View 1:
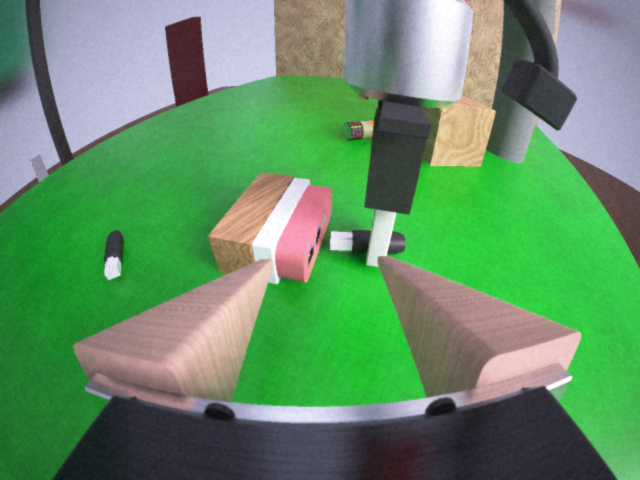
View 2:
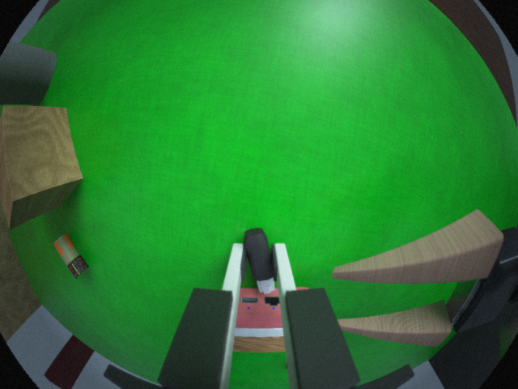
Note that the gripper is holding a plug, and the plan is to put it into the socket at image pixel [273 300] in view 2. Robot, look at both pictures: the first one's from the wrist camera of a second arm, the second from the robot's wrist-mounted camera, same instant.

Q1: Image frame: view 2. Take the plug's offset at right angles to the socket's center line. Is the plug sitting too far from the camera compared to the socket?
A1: Yes
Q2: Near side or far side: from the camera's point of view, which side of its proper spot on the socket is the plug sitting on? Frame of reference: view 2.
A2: Far side
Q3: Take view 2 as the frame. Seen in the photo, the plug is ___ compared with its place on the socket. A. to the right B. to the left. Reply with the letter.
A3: B
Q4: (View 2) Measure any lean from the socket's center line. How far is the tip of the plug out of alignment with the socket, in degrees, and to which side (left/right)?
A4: 11 degrees, right
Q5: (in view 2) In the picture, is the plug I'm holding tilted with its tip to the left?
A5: No
